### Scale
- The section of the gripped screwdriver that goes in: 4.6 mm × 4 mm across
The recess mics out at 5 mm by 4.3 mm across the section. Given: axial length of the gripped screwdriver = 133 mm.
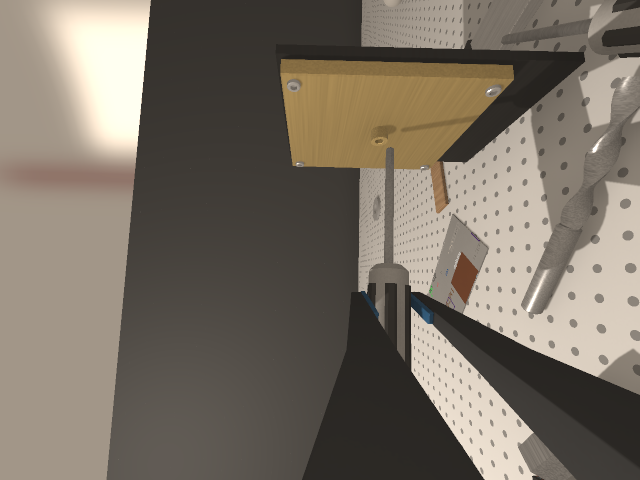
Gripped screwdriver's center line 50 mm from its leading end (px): (388, 235)
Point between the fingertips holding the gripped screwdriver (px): (384, 295)
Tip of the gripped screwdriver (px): (390, 149)
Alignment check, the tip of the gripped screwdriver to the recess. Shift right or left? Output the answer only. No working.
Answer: Left
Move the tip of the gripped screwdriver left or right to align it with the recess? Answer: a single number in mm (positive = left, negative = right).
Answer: 5.7
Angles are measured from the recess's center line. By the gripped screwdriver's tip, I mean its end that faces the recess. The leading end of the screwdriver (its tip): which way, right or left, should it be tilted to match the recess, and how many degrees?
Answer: Left, 2°
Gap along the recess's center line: 4.2 mm
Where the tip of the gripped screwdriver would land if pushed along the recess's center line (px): (389, 142)
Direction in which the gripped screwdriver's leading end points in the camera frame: [0.08, -0.97, 0.23]
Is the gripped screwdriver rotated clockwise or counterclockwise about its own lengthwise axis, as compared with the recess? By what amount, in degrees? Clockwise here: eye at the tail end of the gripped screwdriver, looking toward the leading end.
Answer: Unclear from this view: probably between 8° clockwise and 45° counterclockwise. I'd look again from closer, or from another side.
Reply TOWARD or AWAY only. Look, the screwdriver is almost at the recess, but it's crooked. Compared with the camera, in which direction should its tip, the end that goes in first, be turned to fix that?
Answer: TOWARD
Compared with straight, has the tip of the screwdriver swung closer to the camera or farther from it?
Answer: farther
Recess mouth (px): (379, 141)
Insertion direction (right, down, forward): [0.03, -0.98, 0.17]
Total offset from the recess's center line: 6.0 mm
